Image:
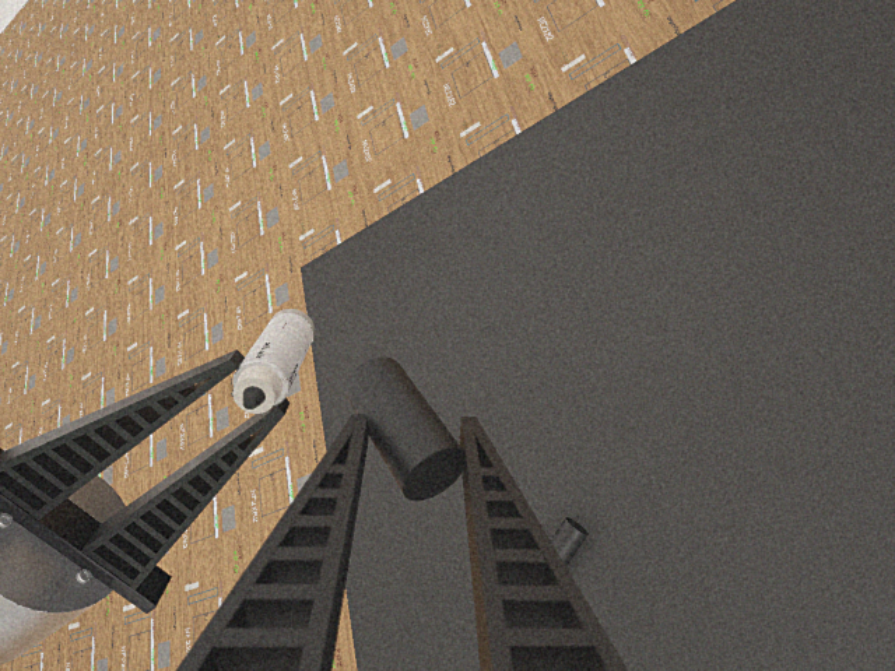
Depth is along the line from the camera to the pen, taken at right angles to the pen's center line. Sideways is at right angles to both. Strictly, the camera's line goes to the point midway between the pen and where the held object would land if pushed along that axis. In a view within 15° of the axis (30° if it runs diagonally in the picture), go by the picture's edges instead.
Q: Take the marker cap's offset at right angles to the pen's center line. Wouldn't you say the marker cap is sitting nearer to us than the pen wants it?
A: Yes
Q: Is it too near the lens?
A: Yes
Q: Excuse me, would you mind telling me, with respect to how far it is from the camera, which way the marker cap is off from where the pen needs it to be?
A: Too near the camera
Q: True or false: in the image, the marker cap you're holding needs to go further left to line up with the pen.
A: True
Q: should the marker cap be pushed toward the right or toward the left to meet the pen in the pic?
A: toward the left
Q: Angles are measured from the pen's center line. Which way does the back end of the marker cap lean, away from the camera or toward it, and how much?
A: Away from the camera, 3 degrees.
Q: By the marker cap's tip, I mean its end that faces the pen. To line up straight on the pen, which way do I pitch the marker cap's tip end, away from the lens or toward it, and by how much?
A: Away from the lens, 3°
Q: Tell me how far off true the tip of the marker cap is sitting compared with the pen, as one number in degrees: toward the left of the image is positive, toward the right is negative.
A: 32°
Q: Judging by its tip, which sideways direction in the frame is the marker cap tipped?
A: Left
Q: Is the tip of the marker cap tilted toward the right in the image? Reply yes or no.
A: no
